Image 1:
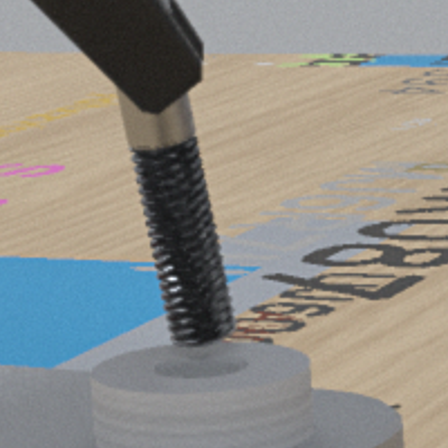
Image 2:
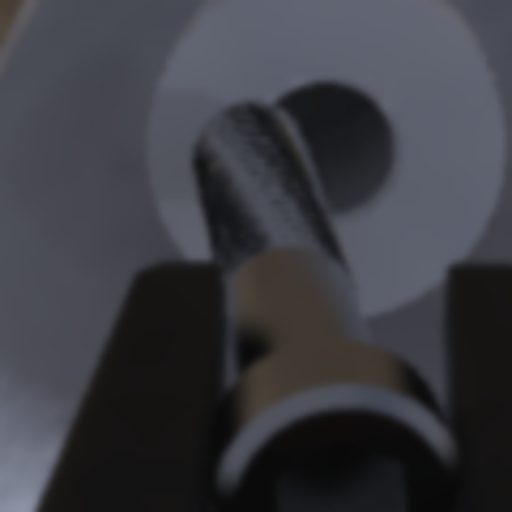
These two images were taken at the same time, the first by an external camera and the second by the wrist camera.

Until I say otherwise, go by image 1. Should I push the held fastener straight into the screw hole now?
No. Swing the held fastener's tail end 8° right and 8° farther from the camera, pivoting on its tip. Shift the held fastener 3.8 mm closer to the camera. Then guide it straight in.
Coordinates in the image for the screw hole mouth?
(200, 366)
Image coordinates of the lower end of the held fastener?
(204, 335)
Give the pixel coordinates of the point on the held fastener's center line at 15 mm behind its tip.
(169, 170)
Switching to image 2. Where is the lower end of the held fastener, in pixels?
(249, 152)
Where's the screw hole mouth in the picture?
(325, 151)
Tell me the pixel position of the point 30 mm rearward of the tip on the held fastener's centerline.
(325, 441)
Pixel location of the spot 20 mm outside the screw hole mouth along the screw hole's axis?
(322, 262)
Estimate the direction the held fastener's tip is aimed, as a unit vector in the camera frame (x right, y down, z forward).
[-0.06, -0.42, 0.90]
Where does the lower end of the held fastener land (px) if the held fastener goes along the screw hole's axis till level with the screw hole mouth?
(250, 143)
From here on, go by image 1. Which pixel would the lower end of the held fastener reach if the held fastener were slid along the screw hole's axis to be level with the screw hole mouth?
(205, 355)
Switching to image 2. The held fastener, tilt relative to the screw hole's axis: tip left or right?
left
